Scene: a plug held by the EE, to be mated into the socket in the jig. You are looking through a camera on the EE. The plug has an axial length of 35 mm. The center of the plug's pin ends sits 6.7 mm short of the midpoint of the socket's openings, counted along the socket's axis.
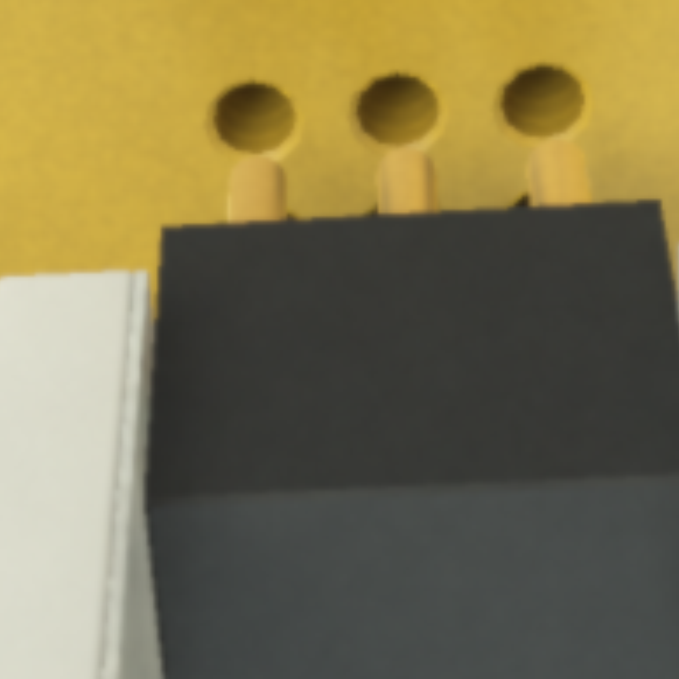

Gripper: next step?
It's lined up and straight, so guide it straight in.
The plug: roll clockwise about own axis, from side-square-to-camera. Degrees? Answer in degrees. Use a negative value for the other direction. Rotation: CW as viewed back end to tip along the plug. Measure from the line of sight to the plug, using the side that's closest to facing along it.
0.0
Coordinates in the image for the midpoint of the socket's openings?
(401, 176)
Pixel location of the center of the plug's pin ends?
(409, 235)
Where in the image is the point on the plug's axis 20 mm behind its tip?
(420, 451)
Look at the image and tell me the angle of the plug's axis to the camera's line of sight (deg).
32.3°
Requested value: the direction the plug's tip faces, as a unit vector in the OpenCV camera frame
[0.07, -0.56, 0.83]
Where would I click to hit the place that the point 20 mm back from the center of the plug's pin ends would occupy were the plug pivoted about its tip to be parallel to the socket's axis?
(420, 451)
